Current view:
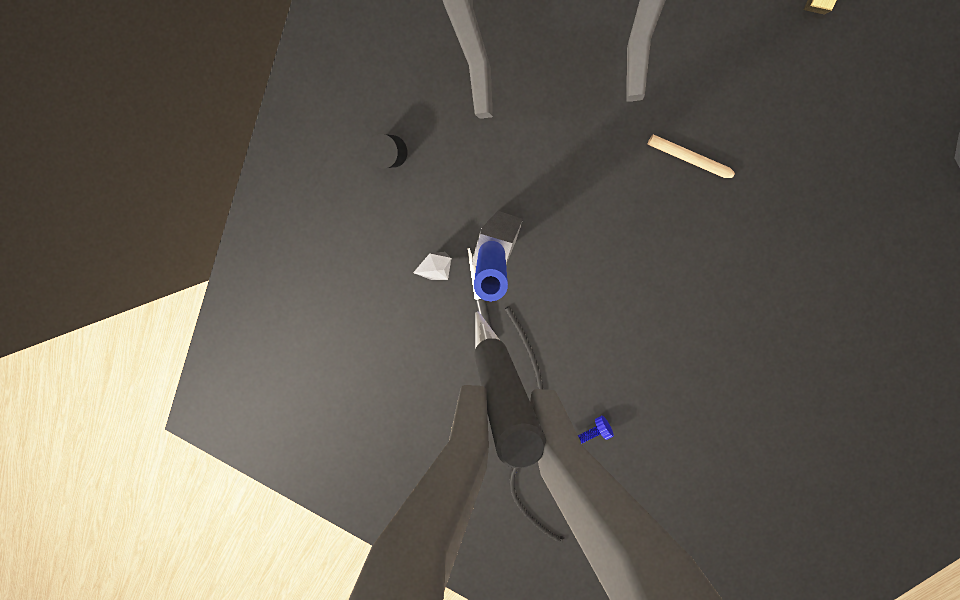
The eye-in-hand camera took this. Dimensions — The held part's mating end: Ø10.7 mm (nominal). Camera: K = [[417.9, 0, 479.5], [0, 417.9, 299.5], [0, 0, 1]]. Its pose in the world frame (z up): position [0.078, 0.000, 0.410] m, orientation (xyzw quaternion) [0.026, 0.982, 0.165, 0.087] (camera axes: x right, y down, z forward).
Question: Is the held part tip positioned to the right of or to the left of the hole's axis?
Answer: left
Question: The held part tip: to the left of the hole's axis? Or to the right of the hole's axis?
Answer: left
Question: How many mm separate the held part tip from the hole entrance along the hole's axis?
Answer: 47.4 mm
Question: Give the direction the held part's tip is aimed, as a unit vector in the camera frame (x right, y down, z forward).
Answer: [-0.10, -0.27, 0.96]
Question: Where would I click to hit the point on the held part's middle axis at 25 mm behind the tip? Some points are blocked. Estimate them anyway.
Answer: [483, 332]
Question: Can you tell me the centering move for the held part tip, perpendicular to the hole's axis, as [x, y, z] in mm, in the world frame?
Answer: [-5.2, 3.3, -0.8]
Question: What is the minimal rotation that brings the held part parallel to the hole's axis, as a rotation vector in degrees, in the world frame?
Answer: [-5, 8, -1]
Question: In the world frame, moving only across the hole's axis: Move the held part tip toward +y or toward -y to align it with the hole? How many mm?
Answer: 3.3 mm +y
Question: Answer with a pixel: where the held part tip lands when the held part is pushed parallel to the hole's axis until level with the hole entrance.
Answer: [481, 280]
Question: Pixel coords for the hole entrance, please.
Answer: [490, 285]
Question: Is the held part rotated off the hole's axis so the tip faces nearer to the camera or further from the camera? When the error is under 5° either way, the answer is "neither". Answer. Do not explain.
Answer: further
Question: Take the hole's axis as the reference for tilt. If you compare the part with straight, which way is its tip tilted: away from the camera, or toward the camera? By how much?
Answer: Away from the camera, 6 degrees
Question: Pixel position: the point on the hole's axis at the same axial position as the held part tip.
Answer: [489, 319]
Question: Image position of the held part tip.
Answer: [477, 313]
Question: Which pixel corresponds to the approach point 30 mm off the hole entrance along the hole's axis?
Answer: [489, 305]
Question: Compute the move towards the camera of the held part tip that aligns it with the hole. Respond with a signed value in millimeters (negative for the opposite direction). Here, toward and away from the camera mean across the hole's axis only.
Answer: -2.6
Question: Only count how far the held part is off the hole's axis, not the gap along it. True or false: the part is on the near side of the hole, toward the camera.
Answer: True
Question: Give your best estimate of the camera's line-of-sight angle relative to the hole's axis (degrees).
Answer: 20
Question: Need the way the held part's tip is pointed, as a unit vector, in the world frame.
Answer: [0.27, 0.04, -0.96]
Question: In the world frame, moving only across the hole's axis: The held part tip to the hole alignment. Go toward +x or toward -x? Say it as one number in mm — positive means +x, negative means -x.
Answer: -5.2
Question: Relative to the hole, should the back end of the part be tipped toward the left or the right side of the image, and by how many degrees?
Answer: Toward the left side, 8 degrees
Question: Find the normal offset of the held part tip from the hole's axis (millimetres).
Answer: 6.2
